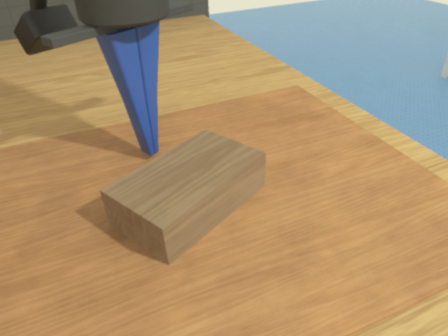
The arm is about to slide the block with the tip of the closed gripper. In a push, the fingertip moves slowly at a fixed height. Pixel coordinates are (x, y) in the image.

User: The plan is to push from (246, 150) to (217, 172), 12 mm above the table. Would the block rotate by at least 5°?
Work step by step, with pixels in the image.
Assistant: In the image, it goes mostly left.
The center of mass is at (189, 187). Projected to the push's height, it's at (190, 192).
The push's line passes through the center of mass.
Pushing left, through the center of mass, slides it with almost no turn.
Answer: No.
